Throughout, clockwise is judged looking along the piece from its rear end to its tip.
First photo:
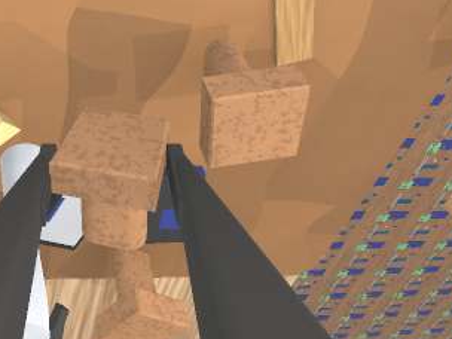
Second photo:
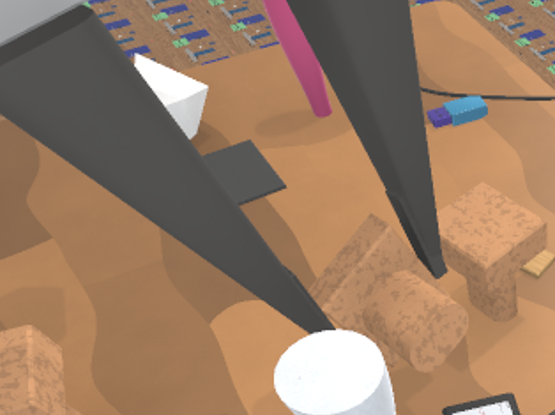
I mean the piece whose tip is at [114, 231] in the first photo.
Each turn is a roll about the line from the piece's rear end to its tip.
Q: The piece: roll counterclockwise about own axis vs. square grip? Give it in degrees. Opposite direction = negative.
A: -14.2
